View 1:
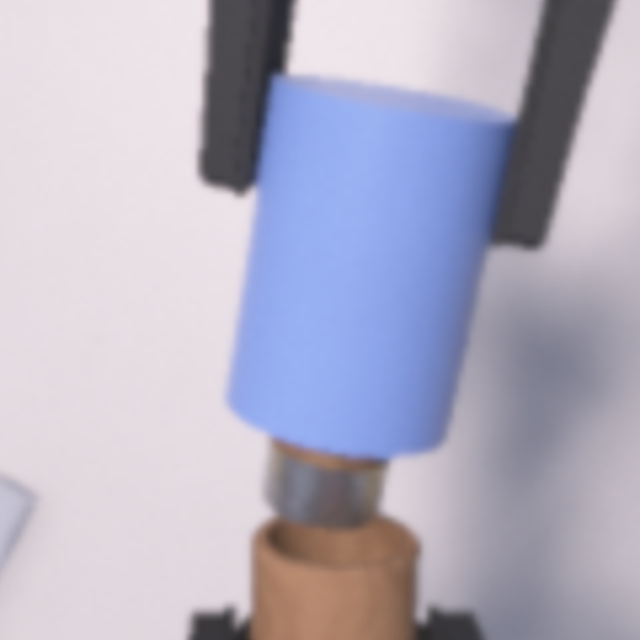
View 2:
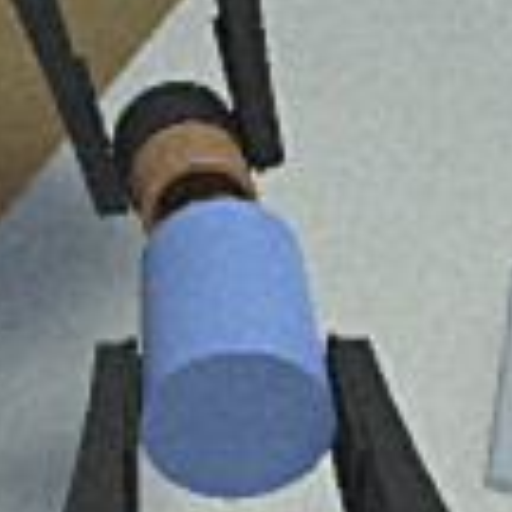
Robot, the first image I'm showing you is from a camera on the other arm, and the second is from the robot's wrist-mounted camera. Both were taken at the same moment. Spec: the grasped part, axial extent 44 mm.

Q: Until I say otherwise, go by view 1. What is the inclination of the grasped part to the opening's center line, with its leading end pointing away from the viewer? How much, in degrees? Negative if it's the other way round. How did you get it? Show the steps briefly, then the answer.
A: If it were straight, the grasped part would be seen about 68° from end-on
It's seen about 68° from end-on
Its tail end leans 68 - 68 = 0°
Final answer: 0

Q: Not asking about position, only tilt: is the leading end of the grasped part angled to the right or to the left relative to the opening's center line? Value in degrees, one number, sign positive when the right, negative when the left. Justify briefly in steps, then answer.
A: Leading end at (319, 505)
30 mm back along its center line: (369, 237)
If it were straight, that would be at (324, 232)
The difference has a component of 44.4 px to the right
At about 9.81 px/mm, that's 44.4 / 9.81 = 4.5 mm
Its tail end leans asin(4.5 / 30) = 9° that way, so its leading end points to the left
Final answer: -9

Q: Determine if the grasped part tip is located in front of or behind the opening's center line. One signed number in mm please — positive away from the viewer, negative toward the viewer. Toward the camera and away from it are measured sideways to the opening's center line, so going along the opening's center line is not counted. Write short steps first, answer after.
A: View 1: leading end at (319, 505), opening at (335, 536)
View 2: leading end at (218, 228), opening at (201, 211)
Let g be the gap along the axis, d the offset away from view 1's camera, and s the offset to the right in view 1
s ≈ -1.9 mm
In view 1 it looks 3.4 mm out along the axis: 0.92 g + 0.39 d = 3.4
In view 2 it looks 3.4 mm out along the axis: 0.56 g + 0.82 d - 0.12 s = 3.4
Solving: g = 2.9 mm, d = 1.9 mm
Final answer: 1.9
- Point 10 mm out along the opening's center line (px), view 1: (337, 450)
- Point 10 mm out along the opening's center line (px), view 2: (213, 247)
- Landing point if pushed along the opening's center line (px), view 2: (214, 218)
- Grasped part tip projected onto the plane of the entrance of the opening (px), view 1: (318, 529)
